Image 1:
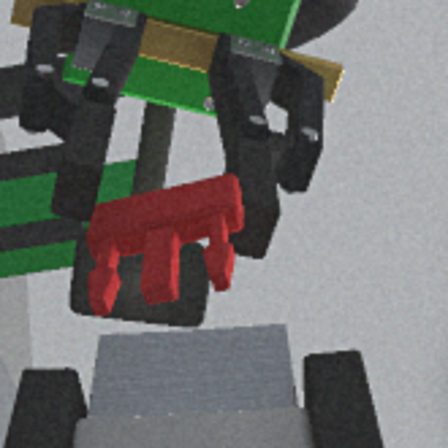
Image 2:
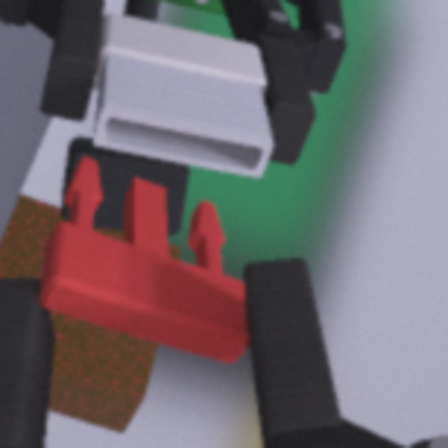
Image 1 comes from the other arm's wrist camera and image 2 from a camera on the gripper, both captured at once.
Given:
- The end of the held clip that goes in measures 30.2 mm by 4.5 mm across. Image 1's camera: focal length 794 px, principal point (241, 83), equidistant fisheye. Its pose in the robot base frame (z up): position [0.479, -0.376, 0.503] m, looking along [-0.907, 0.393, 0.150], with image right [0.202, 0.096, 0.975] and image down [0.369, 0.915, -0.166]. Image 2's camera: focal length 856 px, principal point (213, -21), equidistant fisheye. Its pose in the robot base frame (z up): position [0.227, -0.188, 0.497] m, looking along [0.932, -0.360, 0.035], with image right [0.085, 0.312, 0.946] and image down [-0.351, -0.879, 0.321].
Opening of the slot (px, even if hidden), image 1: (194, 347)
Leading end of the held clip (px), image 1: (158, 295)
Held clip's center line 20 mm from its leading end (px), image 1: (163, 238)
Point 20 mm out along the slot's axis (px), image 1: (194, 282)
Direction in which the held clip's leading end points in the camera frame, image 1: [0.04, 0.38, -0.92]
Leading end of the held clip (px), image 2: (145, 189)
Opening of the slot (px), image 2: (183, 144)
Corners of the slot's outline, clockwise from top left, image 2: (108, 116), (264, 148), (255, 170), (101, 140)
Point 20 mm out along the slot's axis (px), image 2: (188, 209)
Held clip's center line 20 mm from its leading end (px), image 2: (146, 260)
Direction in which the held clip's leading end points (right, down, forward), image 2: [-0.08, -0.39, 0.92]
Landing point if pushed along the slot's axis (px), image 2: (144, 160)
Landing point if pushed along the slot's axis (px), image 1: (156, 327)
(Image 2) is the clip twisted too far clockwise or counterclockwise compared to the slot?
clockwise
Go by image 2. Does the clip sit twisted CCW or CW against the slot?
It sits twisted 11° CW.
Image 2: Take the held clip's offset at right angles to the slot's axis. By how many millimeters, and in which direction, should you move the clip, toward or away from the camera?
3.6 mm toward the camera
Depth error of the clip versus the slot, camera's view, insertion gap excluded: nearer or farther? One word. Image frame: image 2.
farther
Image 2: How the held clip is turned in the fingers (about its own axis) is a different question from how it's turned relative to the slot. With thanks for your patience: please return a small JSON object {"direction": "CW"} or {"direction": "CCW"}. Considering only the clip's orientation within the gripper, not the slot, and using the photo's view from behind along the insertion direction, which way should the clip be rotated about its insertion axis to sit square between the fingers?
{"direction": "CCW"}
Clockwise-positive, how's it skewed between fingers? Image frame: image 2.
+30°
